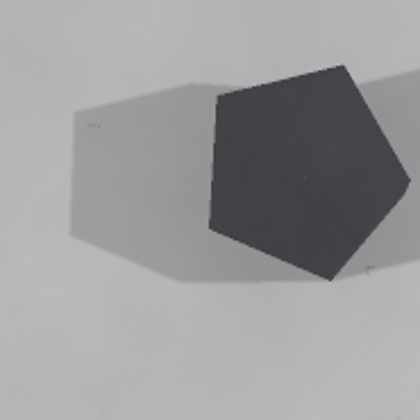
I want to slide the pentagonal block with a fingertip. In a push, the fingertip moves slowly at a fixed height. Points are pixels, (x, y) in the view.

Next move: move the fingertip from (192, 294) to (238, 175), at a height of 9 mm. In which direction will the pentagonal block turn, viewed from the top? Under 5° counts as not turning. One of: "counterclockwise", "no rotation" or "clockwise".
clockwise
